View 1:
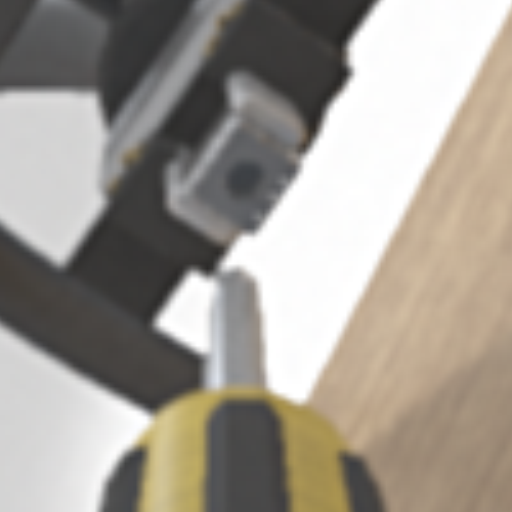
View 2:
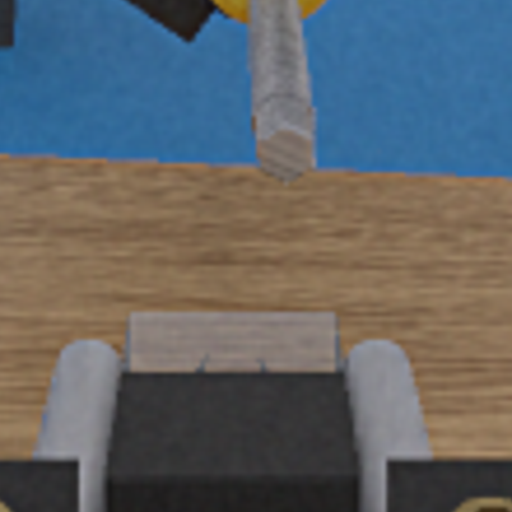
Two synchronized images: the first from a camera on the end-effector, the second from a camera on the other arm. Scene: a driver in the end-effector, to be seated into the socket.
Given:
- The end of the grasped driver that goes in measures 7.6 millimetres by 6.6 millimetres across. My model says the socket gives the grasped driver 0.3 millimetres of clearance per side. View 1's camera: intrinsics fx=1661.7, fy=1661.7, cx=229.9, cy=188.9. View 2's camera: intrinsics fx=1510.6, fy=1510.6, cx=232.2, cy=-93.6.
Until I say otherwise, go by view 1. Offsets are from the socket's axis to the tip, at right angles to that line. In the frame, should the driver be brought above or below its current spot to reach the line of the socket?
Above

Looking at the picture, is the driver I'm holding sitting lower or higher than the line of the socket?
lower

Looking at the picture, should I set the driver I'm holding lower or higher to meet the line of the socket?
higher

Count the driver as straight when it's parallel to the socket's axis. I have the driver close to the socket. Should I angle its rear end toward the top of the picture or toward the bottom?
Bottom

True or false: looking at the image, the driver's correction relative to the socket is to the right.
True

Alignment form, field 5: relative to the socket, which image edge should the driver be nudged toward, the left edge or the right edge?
Right edge

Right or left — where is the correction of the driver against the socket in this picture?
Right

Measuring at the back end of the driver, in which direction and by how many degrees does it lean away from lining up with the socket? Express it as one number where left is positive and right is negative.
+3°

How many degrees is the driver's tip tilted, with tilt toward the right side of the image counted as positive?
3°
